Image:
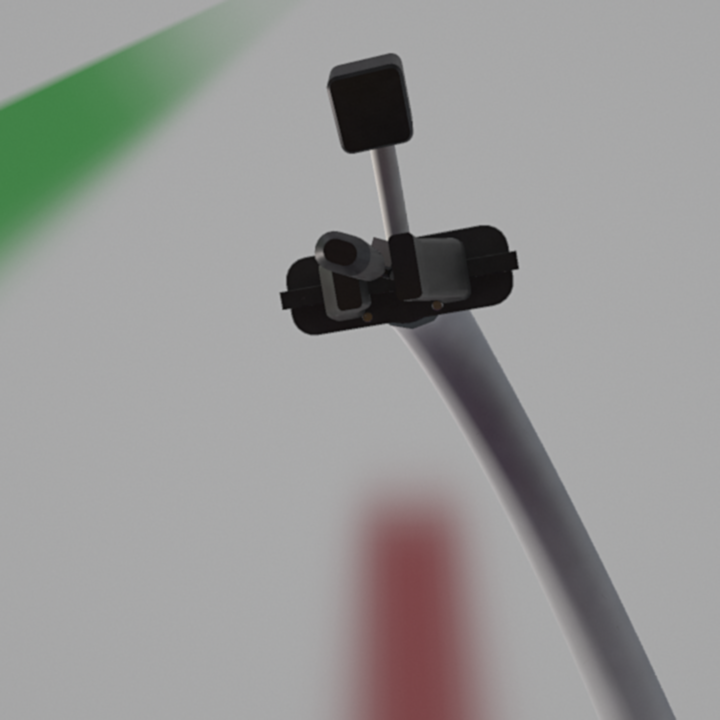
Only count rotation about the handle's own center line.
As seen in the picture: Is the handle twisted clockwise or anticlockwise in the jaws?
Clockwise
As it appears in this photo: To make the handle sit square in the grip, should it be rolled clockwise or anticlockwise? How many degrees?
Anticlockwise, 26 deg
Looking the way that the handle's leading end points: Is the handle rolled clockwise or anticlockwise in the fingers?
Anticlockwise
